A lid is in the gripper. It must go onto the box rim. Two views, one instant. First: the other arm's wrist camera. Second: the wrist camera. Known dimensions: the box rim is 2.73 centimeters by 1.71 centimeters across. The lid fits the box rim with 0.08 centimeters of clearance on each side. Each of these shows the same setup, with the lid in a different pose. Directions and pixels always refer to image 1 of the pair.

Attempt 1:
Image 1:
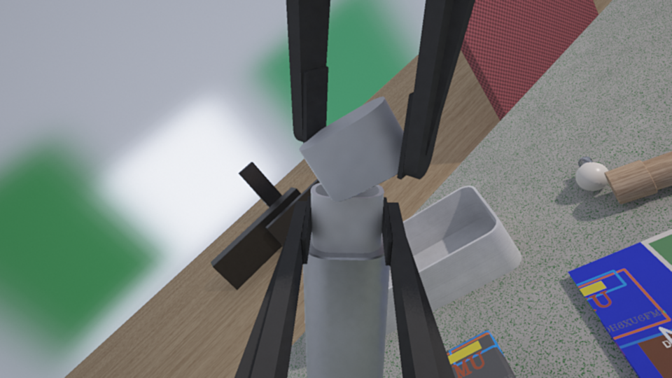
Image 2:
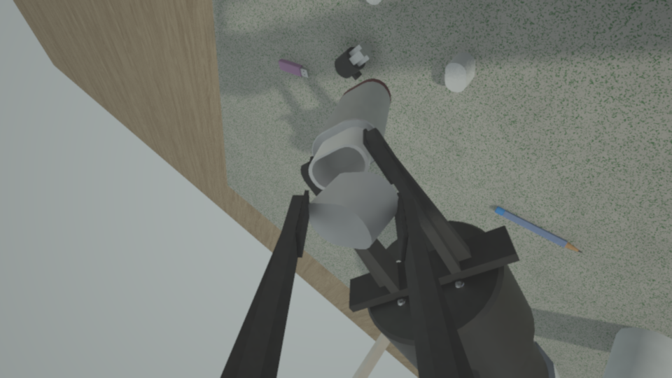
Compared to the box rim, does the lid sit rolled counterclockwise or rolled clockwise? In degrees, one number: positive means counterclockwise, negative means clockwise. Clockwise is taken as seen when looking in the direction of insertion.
-7

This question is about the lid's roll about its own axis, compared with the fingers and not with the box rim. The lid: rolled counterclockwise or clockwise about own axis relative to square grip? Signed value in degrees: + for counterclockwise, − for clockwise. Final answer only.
+32

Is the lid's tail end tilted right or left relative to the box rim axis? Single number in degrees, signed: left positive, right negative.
+32

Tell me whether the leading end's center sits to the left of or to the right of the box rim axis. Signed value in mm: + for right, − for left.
+9
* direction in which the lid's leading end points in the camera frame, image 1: [0.52, 0.80, 0.28]

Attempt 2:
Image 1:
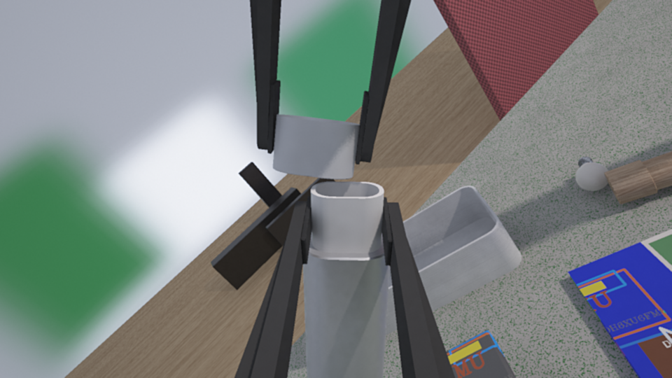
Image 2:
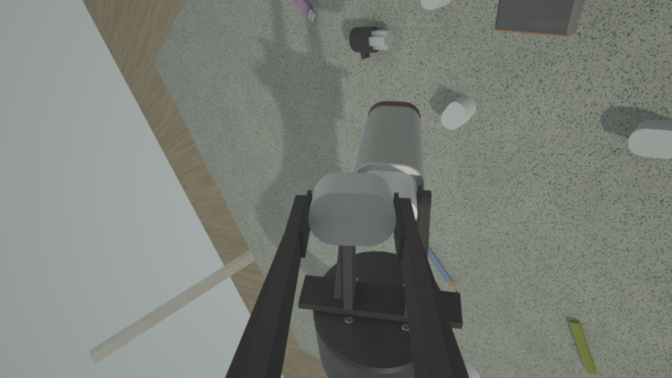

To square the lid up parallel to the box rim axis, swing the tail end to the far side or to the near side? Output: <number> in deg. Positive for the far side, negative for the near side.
-8

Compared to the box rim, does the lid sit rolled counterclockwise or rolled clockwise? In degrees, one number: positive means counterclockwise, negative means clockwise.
0

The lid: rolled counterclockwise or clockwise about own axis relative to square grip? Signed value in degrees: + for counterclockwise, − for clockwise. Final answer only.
0

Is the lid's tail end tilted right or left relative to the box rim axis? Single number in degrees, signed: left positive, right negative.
-7

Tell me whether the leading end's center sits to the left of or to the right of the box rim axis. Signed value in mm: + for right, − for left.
-13
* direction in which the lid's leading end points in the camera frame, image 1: [-0.12, 0.97, 0.23]

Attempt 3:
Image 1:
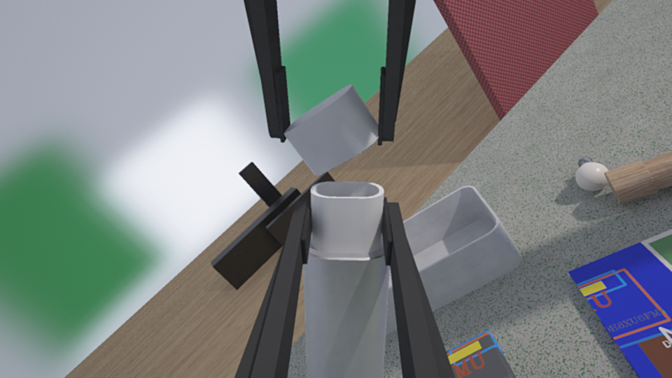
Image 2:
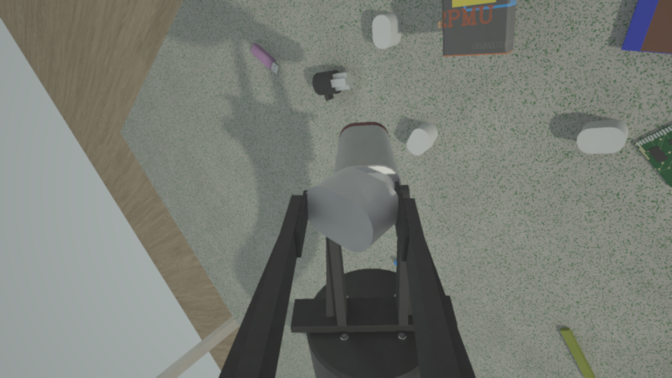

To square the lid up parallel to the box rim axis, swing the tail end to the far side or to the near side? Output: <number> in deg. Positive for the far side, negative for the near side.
+2

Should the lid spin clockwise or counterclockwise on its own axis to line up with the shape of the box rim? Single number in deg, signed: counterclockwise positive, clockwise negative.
+14

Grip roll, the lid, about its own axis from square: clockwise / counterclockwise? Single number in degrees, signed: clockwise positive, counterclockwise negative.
+8

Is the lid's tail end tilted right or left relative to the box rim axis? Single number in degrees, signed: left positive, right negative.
+34

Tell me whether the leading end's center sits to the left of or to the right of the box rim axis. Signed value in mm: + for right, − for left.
0
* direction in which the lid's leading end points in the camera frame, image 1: [0.57, 0.77, 0.30]

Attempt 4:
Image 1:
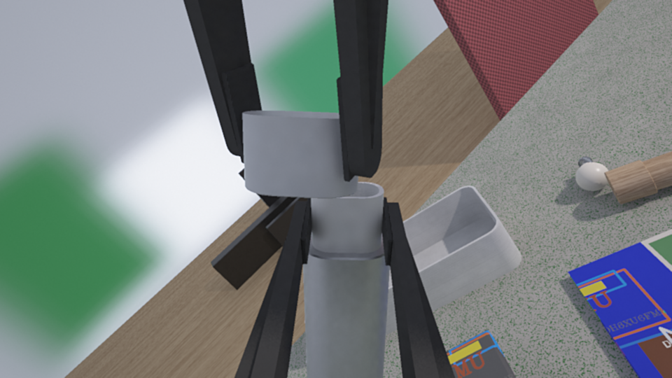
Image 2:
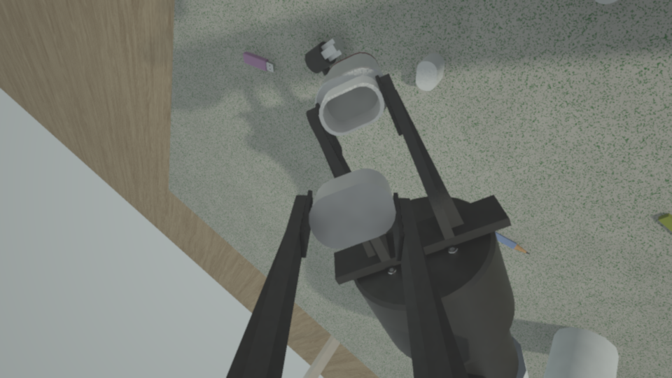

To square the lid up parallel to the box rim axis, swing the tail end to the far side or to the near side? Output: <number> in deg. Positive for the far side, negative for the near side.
-6

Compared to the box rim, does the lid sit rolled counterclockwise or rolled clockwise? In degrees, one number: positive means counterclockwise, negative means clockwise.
-2

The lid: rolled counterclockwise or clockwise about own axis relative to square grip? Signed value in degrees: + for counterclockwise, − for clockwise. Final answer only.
+23

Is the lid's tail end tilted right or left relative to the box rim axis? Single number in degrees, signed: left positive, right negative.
-2

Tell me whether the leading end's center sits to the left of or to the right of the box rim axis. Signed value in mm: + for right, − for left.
-15
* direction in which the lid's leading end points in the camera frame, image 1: [-0.03, 0.96, 0.26]
